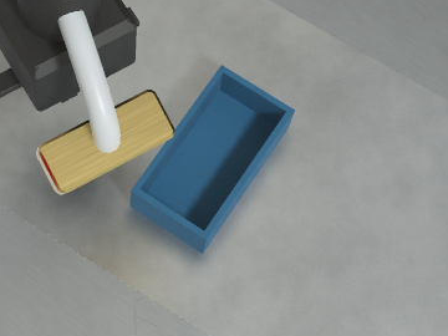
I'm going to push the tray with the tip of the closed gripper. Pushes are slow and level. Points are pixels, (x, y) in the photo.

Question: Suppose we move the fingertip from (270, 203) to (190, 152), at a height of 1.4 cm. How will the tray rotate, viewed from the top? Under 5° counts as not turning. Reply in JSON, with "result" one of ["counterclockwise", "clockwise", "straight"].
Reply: {"result": "clockwise"}
